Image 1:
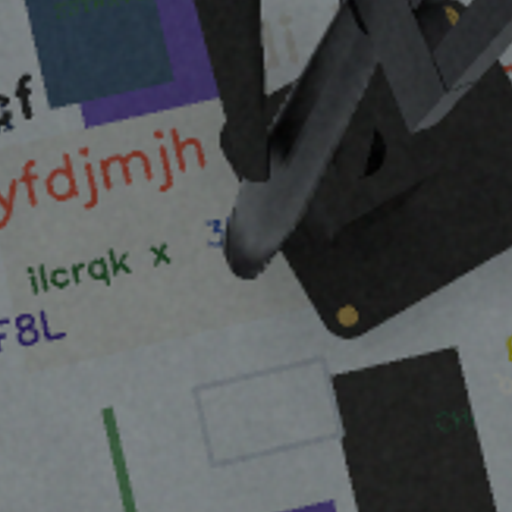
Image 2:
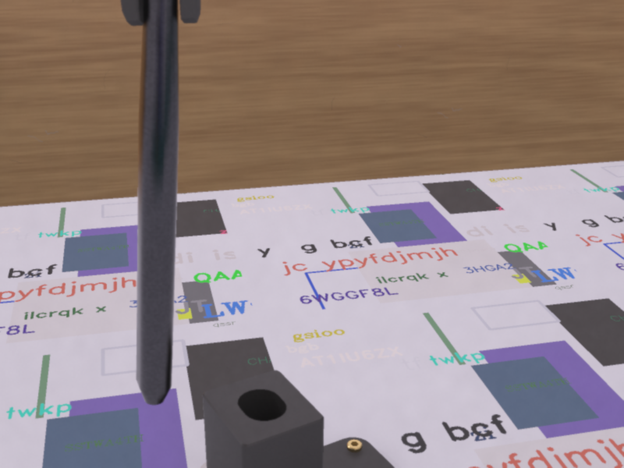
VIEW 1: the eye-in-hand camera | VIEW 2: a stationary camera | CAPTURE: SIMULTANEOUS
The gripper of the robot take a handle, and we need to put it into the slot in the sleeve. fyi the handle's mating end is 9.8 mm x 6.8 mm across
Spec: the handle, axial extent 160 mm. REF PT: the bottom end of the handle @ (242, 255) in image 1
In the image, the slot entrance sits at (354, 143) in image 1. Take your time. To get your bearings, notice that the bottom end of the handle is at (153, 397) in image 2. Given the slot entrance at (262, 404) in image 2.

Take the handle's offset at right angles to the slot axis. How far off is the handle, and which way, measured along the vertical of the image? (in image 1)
23.6 mm toward the bottom
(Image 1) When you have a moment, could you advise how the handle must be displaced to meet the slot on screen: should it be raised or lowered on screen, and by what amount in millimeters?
Raised, 23.6 mm
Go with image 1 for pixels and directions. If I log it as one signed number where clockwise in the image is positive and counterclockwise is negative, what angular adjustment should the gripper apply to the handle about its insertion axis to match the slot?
-8°
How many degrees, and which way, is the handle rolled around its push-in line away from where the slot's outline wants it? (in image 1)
8° clockwise.
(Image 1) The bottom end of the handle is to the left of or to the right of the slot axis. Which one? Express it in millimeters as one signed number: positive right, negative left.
-21.4
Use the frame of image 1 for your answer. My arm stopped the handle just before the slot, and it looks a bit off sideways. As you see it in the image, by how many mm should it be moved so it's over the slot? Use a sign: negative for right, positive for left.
-21.4 mm
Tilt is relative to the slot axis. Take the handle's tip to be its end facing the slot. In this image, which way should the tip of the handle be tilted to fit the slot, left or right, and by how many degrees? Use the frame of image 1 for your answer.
Right, 5 degrees
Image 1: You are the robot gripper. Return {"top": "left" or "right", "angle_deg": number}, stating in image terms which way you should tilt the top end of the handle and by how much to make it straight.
{"top": "left", "angle_deg": 5}
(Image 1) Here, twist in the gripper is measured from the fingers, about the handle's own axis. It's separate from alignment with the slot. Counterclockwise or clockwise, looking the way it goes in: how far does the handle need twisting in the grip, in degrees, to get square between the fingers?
clockwise, 21 degrees
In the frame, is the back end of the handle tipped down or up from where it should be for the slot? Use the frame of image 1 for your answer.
up
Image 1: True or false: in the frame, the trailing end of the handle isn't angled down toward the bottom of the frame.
True
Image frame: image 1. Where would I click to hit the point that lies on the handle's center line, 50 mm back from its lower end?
(270, 201)
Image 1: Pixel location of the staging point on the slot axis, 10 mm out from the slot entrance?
(359, 132)
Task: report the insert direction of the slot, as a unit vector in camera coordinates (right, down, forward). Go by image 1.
[-0.02, 0.05, 1.00]
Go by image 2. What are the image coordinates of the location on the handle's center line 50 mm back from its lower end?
(157, 173)
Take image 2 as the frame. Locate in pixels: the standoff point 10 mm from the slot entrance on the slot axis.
(261, 370)
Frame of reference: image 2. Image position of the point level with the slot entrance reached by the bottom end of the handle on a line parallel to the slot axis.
(159, 466)
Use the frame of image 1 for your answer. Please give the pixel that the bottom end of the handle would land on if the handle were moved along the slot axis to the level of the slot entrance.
(242, 265)
